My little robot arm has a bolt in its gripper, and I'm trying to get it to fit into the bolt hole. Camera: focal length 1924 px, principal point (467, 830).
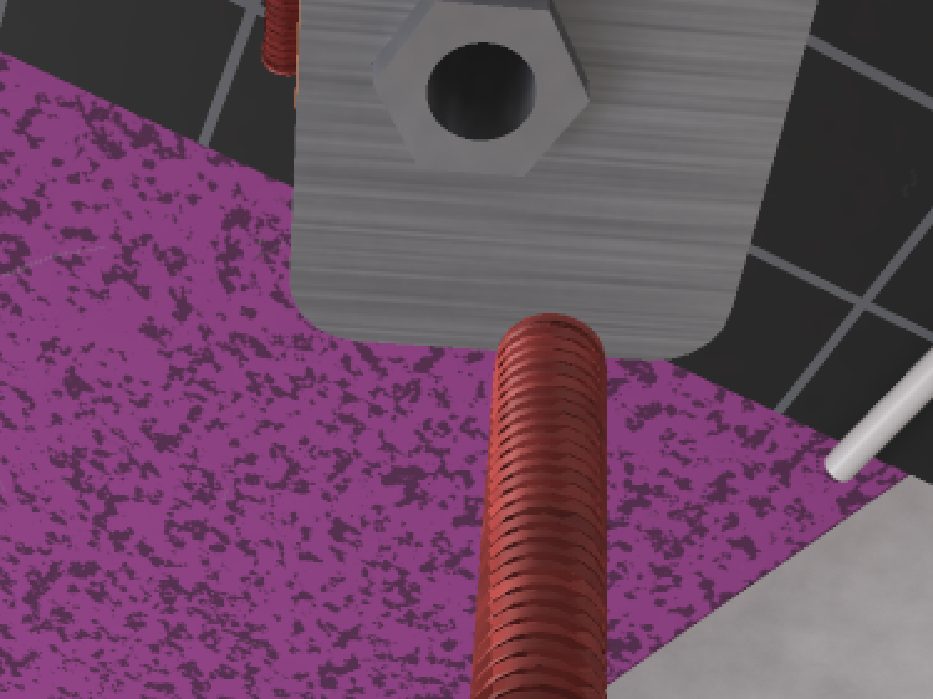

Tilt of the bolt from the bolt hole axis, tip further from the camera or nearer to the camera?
further

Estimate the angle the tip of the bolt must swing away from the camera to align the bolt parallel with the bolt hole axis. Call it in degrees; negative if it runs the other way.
-10

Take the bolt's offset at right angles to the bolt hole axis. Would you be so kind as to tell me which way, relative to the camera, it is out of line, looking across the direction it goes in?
Away from the camera

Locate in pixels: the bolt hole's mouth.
(481, 92)

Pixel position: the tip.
(550, 360)

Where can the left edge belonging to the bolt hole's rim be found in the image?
(426, 97)

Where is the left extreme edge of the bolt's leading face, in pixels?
(496, 362)

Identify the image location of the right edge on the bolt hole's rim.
(537, 88)

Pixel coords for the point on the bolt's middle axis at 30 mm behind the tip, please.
(540, 639)

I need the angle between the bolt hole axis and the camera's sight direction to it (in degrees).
35°

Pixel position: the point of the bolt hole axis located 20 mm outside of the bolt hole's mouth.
(490, 263)

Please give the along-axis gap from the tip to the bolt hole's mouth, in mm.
27.4 mm

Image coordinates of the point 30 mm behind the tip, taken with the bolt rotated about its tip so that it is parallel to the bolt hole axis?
(575, 697)

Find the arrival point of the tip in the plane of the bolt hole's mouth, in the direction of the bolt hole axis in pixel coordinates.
(533, 119)
